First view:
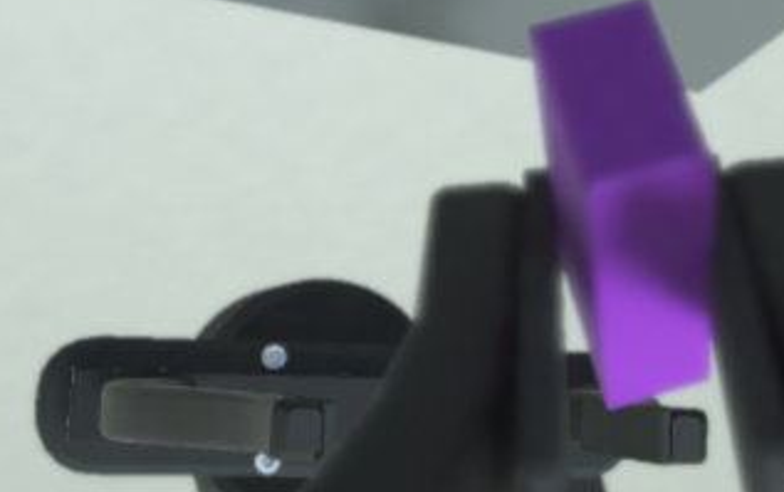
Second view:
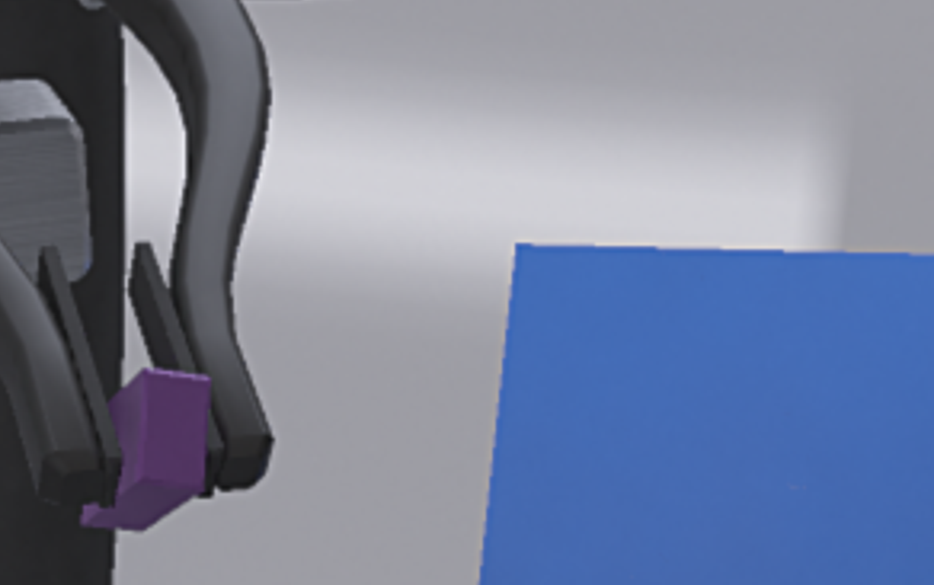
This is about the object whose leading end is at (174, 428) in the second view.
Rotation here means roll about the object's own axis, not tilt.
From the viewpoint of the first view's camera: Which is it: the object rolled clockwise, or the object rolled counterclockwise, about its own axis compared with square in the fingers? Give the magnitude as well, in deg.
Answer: counterclockwise, 12°
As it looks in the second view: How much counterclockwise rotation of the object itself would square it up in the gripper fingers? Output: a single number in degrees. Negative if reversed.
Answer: +12
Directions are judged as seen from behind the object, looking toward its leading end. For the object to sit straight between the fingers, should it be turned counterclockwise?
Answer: no
